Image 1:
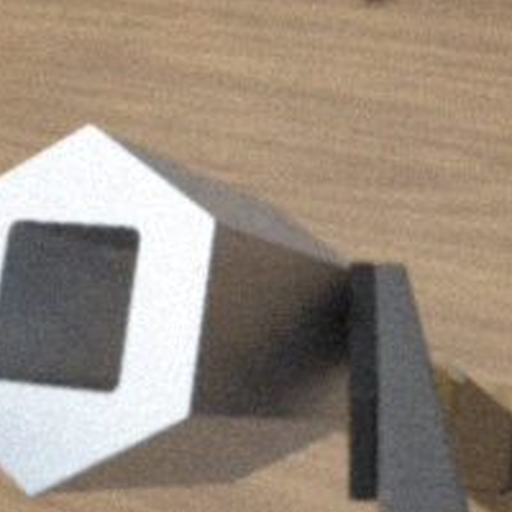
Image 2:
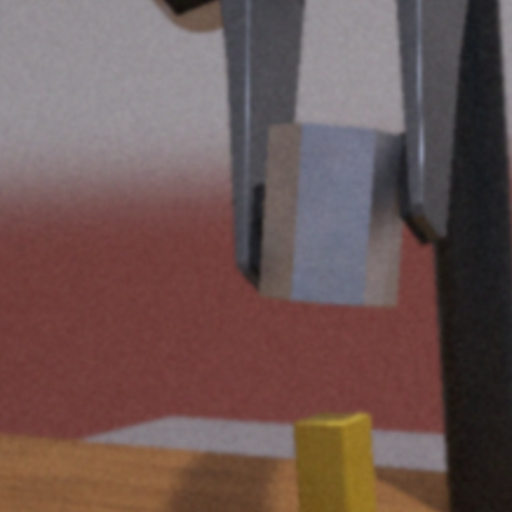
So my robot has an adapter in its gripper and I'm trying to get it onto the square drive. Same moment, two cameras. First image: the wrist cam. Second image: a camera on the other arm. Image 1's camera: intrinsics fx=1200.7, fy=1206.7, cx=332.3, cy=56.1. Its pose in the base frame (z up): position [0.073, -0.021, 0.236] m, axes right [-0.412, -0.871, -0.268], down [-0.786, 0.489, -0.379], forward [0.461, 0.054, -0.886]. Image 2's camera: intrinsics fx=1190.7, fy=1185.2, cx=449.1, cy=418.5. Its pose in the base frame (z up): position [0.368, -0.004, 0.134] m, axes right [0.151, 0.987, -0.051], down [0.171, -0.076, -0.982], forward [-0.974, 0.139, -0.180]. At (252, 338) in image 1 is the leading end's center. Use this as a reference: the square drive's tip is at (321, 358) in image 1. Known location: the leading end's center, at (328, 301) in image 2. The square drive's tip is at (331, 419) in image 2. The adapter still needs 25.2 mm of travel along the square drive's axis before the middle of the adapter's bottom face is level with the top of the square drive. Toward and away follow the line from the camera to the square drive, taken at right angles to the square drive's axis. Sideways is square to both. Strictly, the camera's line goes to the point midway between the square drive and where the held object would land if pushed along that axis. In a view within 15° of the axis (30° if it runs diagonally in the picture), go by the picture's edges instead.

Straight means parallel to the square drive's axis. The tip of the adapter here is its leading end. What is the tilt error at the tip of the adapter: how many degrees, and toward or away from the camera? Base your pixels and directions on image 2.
2.1° toward the camera
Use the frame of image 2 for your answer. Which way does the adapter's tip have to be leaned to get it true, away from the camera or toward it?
Away
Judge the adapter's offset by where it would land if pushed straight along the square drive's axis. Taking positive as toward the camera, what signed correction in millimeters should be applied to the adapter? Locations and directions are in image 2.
+1.5 mm
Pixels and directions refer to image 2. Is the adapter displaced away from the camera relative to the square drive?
Yes
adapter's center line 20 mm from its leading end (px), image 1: (159, 320)
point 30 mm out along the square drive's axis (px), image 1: (240, 313)
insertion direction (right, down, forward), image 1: [0.27, 0.38, 0.89]
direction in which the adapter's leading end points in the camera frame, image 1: [0.37, 0.28, 0.88]
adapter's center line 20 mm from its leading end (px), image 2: (334, 207)
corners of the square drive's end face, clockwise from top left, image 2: (291, 423), (321, 412), (371, 414), (342, 425)
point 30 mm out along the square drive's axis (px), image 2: (322, 280)
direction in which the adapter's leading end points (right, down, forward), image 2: [-0.08, 0.99, 0.13]
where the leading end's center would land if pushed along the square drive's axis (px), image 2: (336, 417)
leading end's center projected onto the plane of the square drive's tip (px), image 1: (318, 373)
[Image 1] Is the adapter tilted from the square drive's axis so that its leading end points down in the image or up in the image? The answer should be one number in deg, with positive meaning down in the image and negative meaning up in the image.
-7.4
